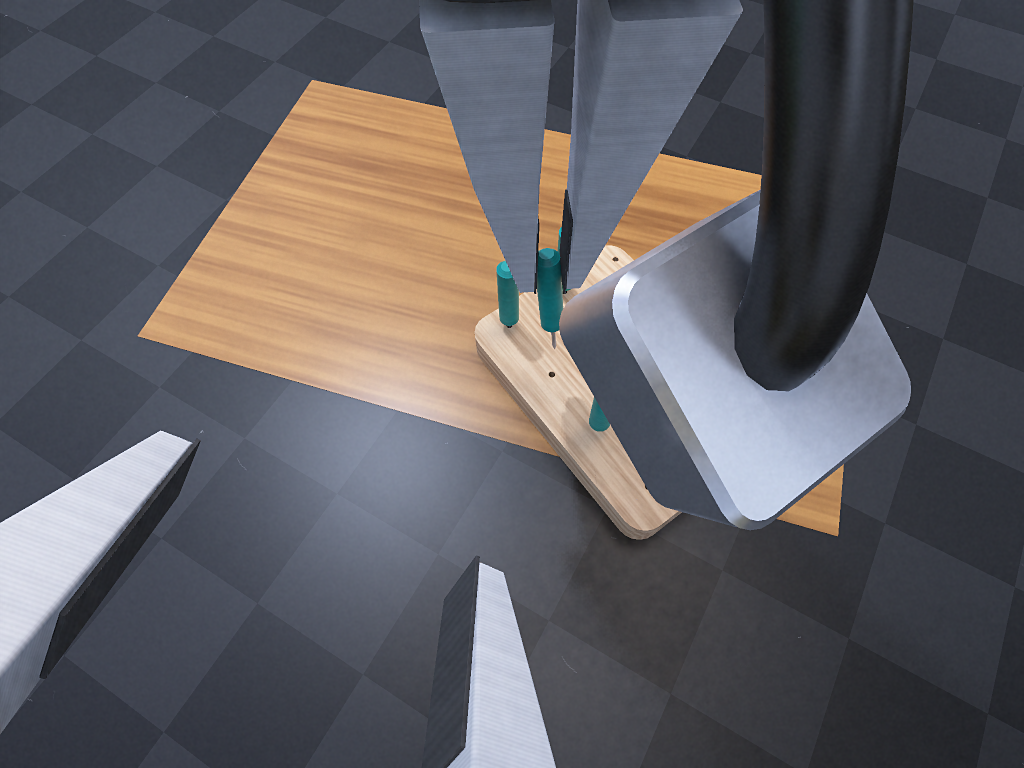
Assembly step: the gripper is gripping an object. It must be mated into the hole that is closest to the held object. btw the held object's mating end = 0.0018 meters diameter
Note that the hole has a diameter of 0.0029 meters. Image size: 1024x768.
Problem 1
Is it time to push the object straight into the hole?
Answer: Not yet. Swing the object's top 6° right and 5° closer to the camera, pivoting on its leading end. Shift the object 2.1 mm farther from the camera. Then push it straight in.
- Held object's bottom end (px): (554,349)
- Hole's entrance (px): (551,374)
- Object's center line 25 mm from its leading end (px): (551,311)
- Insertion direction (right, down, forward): [0.01, 0.46, 0.89]
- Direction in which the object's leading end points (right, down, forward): [0.10, 0.55, 0.83]
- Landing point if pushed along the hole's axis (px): (552,378)
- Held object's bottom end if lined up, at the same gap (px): (554,344)
